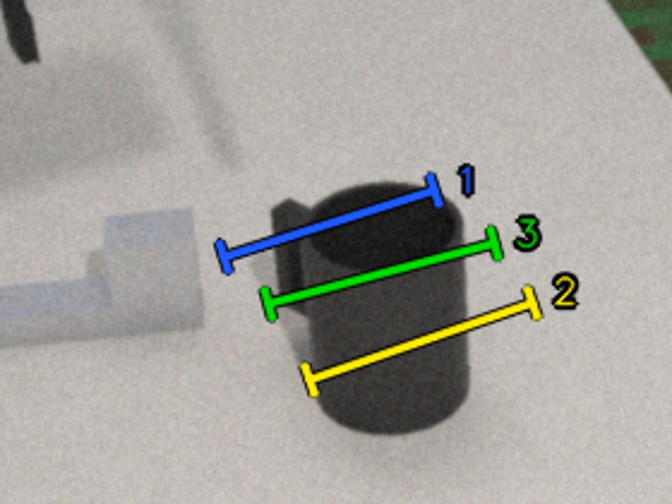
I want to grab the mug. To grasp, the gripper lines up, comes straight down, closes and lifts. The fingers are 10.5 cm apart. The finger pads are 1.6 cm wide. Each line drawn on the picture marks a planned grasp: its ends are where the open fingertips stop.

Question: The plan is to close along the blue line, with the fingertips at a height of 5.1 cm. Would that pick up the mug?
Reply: Yes
